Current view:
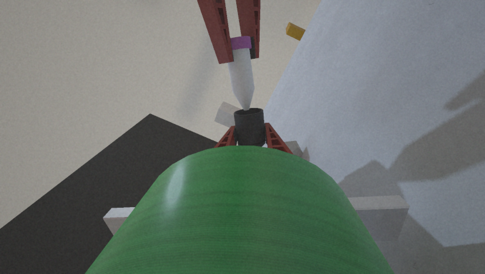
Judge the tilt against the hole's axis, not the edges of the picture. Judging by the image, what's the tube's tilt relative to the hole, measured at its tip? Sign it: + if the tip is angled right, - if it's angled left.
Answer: 2.5°

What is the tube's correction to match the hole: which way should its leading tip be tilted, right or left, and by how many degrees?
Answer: Left, 2.5 degrees

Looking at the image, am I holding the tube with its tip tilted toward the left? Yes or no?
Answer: No

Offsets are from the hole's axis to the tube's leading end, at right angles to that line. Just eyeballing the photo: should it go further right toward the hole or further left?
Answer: It should go further right.

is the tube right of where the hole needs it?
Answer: no

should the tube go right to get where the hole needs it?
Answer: yes
